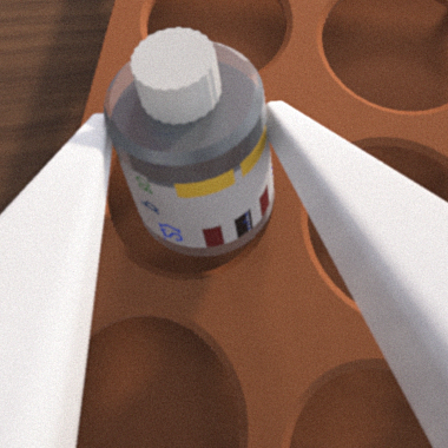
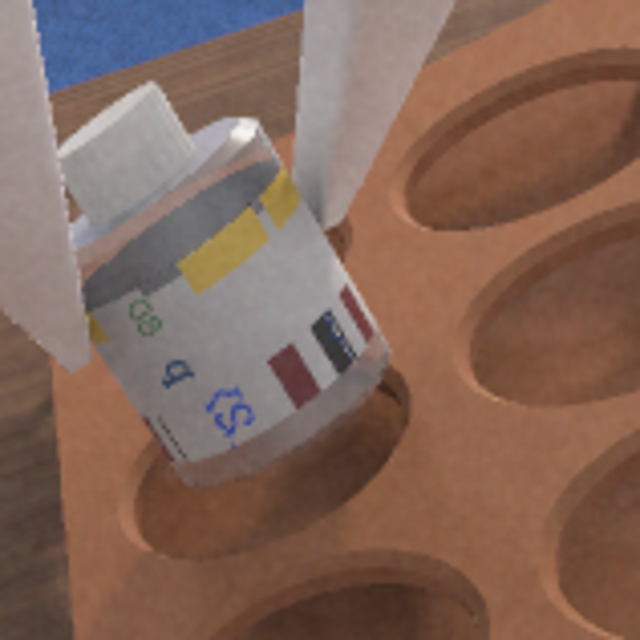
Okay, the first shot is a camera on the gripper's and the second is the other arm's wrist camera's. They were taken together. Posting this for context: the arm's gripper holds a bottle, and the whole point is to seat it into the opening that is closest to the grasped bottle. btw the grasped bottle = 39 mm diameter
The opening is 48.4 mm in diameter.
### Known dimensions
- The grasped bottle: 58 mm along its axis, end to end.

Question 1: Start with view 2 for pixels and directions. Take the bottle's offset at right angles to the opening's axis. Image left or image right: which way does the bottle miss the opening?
Image right
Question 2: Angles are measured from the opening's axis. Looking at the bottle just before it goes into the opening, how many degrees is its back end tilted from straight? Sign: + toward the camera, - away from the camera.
-15°
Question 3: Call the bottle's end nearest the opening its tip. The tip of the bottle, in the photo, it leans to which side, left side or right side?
right
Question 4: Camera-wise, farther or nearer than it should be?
Nearer
